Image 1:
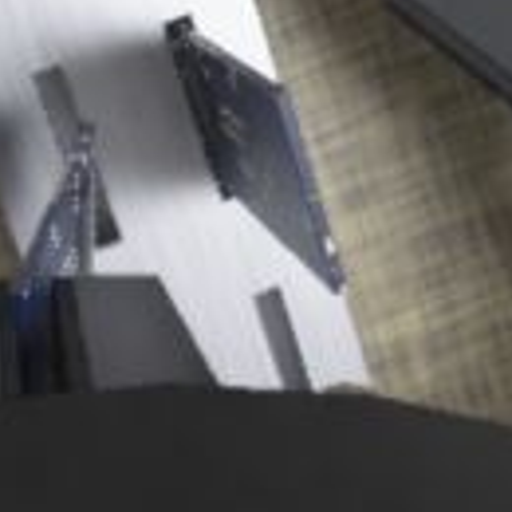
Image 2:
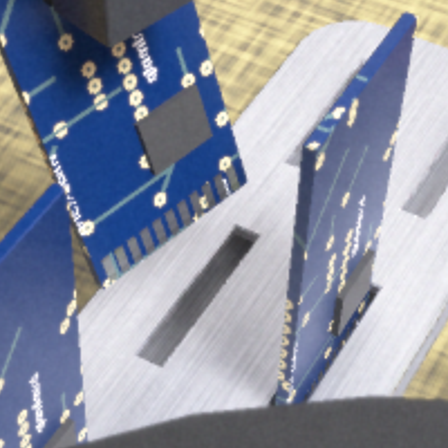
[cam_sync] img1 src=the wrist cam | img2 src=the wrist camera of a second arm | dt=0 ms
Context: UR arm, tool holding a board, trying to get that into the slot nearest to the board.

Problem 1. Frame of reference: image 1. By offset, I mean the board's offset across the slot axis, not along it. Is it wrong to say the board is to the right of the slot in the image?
Yes

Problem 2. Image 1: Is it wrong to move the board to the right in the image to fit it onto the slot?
No

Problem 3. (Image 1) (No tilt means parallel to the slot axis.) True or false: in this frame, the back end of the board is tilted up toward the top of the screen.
False

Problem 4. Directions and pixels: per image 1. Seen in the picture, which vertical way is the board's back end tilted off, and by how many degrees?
Down, 6.5°

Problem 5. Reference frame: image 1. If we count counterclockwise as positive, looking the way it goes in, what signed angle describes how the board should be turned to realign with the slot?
19.1°

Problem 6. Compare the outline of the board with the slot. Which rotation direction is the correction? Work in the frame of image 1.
Counterclockwise

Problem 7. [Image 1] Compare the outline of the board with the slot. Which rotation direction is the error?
Clockwise

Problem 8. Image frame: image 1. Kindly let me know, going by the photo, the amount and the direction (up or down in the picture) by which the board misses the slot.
Down, 3.7 mm

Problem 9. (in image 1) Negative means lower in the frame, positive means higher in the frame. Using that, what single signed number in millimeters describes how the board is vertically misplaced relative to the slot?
-3.7 mm

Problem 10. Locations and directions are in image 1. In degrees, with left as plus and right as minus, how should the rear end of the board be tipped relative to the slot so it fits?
-17.4°

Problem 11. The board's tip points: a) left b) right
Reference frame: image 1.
b
